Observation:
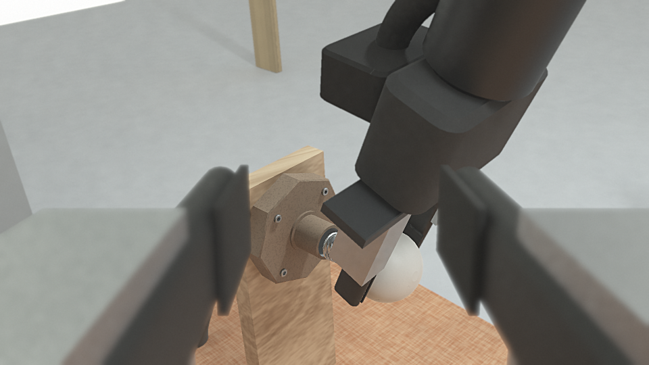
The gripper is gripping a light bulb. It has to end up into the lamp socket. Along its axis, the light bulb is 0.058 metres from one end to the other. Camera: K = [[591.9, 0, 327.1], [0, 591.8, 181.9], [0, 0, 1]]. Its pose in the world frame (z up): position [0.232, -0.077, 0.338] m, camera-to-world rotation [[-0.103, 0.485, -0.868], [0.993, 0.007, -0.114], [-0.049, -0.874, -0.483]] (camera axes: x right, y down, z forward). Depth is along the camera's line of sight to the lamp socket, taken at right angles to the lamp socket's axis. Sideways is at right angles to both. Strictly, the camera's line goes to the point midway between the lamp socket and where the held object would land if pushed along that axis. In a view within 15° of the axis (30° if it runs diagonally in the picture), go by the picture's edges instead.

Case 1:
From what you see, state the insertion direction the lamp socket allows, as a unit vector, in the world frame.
[-0.60, -0.80, 0.00]
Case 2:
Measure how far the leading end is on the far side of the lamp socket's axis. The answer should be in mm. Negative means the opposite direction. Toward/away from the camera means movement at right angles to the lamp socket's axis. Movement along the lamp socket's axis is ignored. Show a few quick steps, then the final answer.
Leading end at (332, 246), lamp socket at (329, 242)
Gap along the axis ≈ 2.8 mm
Pushed straight in, it lands at (328, 244)
Its miss has a component of 0.5 px away from the camera
Scale that way ≈ 1.01 px/mm
Offset = 0.5 / 1.01 = 0.5 mm
=> +0.5
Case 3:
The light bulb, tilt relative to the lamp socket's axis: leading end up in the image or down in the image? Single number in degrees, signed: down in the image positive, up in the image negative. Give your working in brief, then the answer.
Leading end at (332, 246)
50 mm back along its center line: (401, 271)
If it were straight, that would be at (403, 281)
The difference has a component of 8.1 px up in the image
At about 1.95 px/mm, that's 8.1 / 1.95 = 4.2 mm
Its back end leans asin(4.2 / 50) = 5° that way, so its leading end points down in the image
=> +5
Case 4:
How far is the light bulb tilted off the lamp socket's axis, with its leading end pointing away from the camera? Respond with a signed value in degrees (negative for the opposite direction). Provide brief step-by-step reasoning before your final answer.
If it were straight, the light bulb would be seen about 55° from end-on
It's seen about 49° from end-on
Its back end leans 55 - 49 = 6° towards the camera, so its leading end points away from the camera
=> +6
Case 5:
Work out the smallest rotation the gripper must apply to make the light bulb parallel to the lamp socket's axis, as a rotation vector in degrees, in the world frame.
[-6, 5, 1]
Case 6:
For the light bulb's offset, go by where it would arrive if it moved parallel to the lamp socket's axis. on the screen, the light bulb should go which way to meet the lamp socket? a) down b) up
b
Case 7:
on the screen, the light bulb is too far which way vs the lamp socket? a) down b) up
a
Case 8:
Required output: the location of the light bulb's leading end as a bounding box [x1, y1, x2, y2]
[322, 232, 341, 259]
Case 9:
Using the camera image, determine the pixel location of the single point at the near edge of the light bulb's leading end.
(324, 242)
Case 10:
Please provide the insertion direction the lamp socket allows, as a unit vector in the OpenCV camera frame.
[-0.73, -0.30, 0.61]
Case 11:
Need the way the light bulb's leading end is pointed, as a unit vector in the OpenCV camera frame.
[-0.70, -0.18, 0.68]
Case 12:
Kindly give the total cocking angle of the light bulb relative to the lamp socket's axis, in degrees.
8
